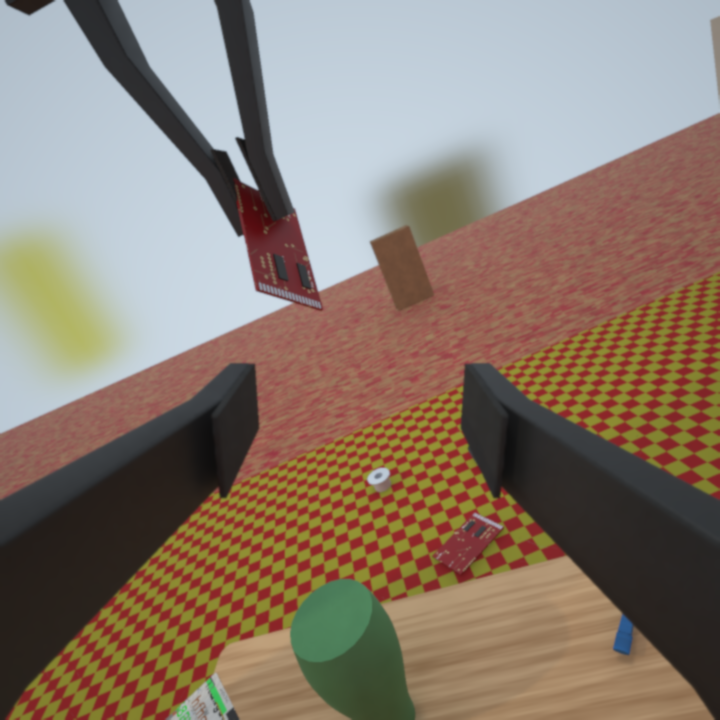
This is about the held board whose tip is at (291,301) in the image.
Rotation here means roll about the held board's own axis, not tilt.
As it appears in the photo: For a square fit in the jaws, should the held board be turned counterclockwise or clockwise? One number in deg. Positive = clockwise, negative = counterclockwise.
26

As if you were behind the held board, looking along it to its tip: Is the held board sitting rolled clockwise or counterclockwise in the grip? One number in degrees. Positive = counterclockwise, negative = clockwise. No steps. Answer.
-26

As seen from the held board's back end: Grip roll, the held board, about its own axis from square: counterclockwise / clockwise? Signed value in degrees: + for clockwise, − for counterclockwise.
26

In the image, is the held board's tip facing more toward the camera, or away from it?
Toward
